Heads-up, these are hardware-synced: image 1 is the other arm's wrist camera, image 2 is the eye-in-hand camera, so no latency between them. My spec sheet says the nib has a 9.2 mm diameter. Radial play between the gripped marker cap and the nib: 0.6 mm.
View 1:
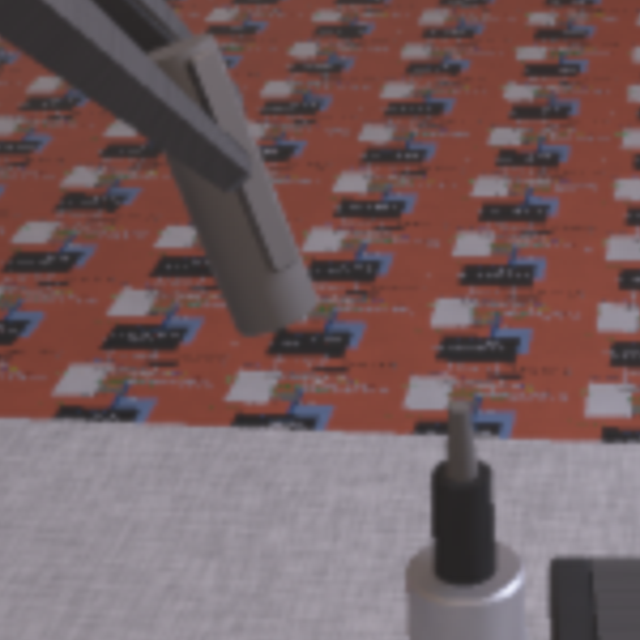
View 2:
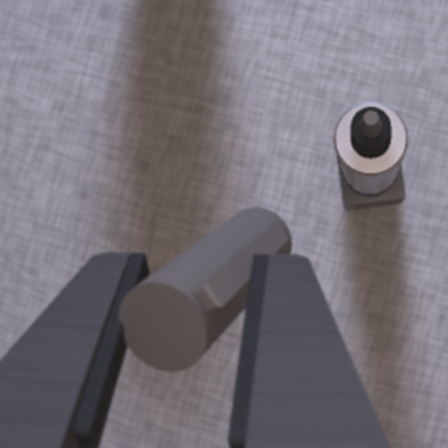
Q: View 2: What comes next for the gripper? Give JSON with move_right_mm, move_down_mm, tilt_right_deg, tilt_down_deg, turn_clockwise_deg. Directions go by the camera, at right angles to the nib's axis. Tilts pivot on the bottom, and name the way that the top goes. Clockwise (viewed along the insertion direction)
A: {"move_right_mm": 19.9, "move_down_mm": -22.9, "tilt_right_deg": 9, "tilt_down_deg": -16, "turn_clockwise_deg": 0}
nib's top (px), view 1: (459,406)
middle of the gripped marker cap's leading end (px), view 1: (278,317)
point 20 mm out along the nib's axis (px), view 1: (454,272)
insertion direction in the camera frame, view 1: [0.03, 0.91, 0.42]
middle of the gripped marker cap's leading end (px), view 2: (259,240)
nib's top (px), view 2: (371,117)
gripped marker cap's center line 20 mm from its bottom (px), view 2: (219,276)
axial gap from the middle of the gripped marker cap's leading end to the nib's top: 5.8 mm
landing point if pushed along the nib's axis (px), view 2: (264,240)
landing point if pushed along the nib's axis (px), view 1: (281,354)
